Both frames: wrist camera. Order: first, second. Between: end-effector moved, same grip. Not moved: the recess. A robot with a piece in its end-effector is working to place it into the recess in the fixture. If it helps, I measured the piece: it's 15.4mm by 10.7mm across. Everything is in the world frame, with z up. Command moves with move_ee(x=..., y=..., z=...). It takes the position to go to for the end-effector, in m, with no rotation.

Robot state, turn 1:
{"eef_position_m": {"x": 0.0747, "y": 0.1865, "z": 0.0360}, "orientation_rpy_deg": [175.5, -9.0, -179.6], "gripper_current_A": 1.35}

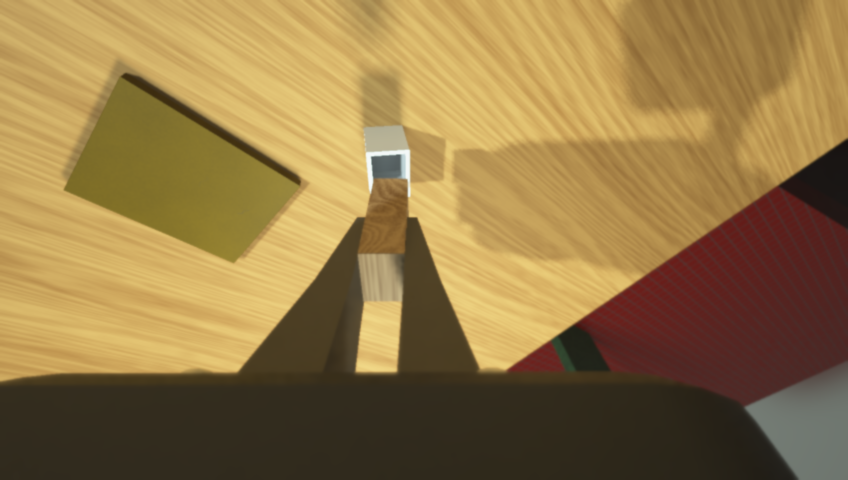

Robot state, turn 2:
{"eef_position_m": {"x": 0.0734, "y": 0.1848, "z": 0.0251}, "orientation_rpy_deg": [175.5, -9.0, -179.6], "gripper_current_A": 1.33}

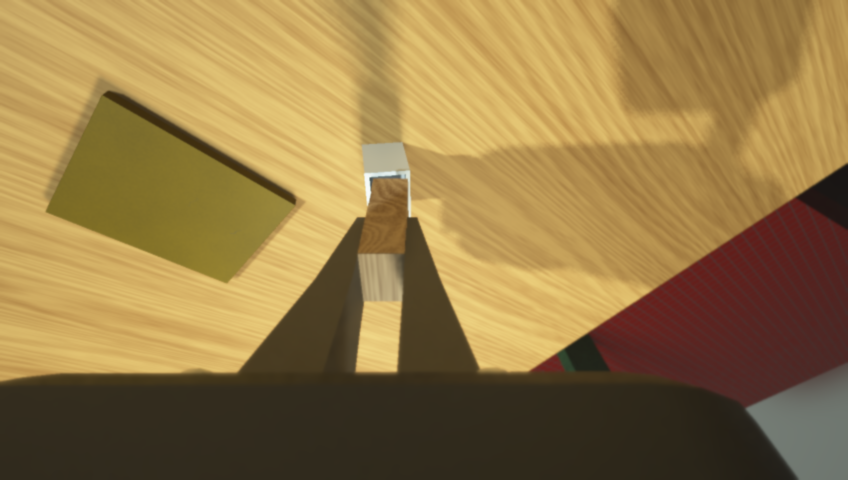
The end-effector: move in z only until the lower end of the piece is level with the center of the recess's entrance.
move_ee(x=0.0734, y=0.1848, z=0.0150)
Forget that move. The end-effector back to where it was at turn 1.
move_ee(x=0.0747, y=0.1865, z=0.0360)
